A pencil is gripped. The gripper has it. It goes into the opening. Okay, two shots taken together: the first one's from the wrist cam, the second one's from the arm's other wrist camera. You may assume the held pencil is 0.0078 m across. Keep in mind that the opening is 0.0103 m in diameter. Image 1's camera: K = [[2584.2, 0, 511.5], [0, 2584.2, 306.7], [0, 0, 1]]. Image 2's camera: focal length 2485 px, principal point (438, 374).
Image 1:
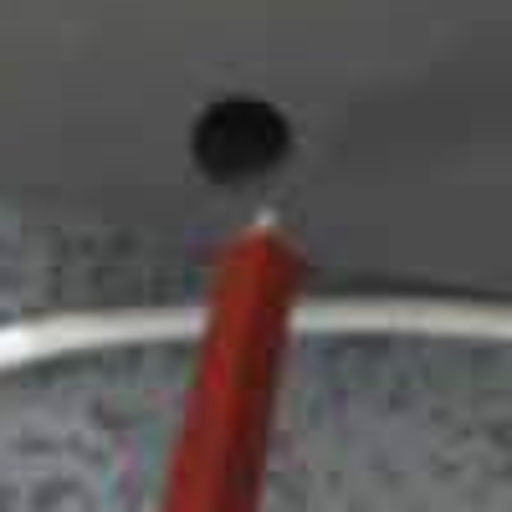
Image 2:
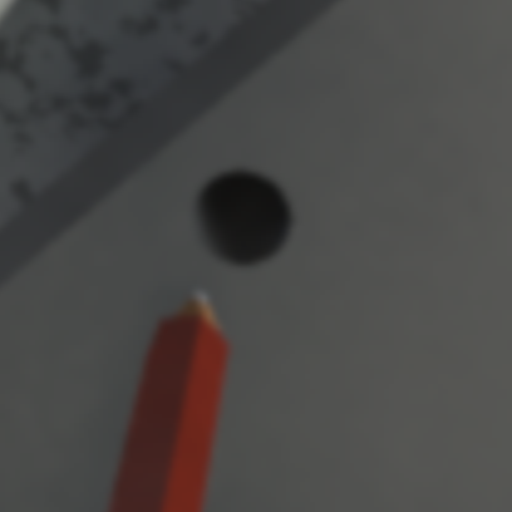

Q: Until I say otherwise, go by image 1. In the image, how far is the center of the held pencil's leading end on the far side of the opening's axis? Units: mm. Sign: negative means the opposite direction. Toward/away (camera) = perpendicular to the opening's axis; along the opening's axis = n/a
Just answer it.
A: 0
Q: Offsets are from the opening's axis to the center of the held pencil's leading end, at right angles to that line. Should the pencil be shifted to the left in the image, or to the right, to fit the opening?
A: It should be shifted to the left.
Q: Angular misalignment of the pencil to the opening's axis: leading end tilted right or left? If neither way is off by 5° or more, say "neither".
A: neither
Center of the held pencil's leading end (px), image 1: (269, 215)
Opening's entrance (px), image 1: (242, 145)
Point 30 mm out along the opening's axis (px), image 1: (222, 262)
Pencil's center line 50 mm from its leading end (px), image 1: (222, 444)
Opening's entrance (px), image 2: (241, 218)
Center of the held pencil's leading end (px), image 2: (199, 296)
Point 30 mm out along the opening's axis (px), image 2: (212, 322)
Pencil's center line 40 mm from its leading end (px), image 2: (163, 466)
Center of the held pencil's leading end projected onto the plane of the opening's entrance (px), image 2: (216, 239)
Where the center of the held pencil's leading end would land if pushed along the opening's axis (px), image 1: (277, 152)
